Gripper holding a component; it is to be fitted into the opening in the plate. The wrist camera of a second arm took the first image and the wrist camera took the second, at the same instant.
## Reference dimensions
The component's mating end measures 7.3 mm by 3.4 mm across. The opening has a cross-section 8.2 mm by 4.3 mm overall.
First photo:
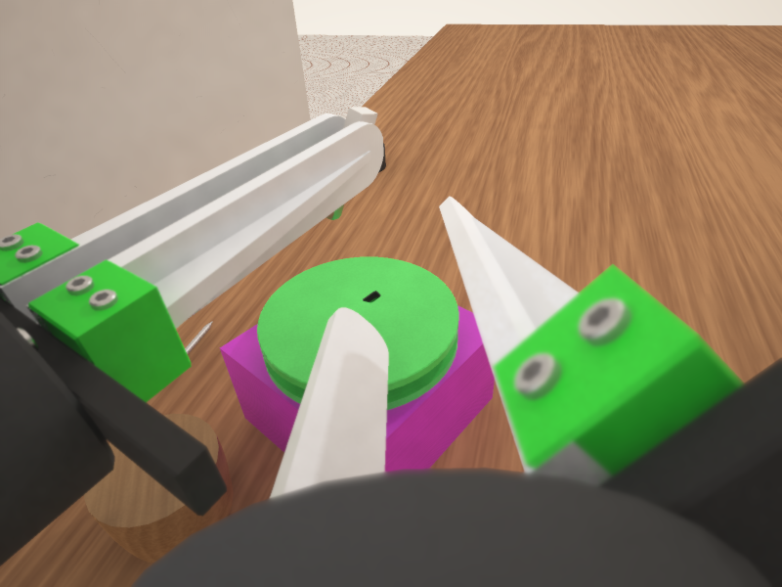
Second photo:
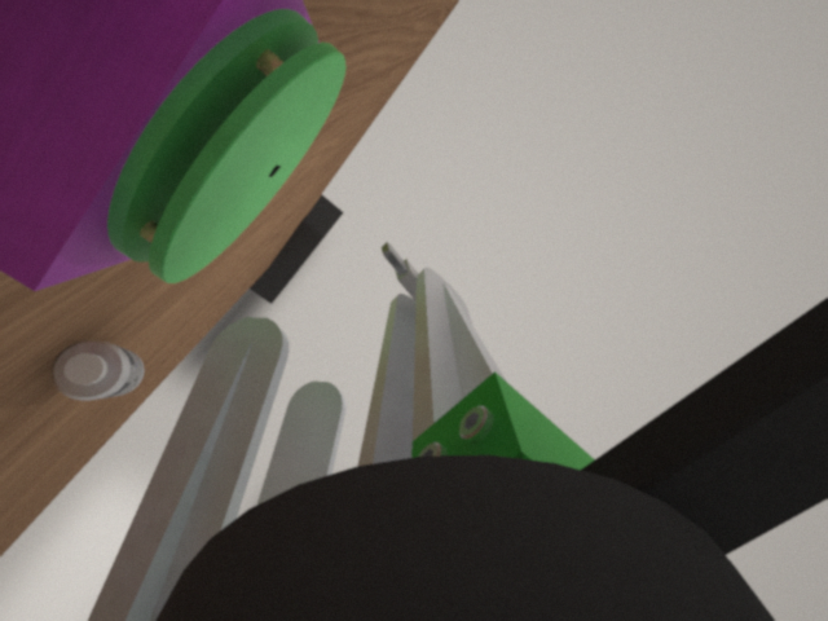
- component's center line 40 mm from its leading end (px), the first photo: [363, 112]
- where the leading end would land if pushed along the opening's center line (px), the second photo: [275, 157]
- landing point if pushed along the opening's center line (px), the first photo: [345, 306]
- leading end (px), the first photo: [332, 217]
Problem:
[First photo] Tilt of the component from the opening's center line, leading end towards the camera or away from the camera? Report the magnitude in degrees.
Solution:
towards, 2 deg
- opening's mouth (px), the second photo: [274, 171]
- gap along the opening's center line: 42.9 mm
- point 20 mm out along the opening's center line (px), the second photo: [323, 211]
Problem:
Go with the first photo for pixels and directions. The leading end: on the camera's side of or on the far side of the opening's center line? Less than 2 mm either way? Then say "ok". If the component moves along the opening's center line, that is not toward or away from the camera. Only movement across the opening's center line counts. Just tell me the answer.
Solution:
camera's side
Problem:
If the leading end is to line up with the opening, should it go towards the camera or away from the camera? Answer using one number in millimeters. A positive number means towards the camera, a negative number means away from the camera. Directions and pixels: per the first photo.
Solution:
-4.0
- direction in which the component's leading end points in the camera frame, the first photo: [-0.32, 0.80, 0.51]
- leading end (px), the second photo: [384, 247]
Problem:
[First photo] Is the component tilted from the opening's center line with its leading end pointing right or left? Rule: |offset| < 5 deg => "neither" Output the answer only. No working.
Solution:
left
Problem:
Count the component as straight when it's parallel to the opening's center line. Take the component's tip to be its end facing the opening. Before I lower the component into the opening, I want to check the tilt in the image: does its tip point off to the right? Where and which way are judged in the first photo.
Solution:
No
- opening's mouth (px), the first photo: [372, 297]
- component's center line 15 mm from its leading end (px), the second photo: [409, 278]
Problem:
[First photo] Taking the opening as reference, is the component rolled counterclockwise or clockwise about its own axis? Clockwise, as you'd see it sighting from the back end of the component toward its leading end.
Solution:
counterclockwise
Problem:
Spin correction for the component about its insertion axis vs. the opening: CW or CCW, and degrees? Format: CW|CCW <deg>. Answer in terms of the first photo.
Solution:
CW 8
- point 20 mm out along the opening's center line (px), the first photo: [369, 259]
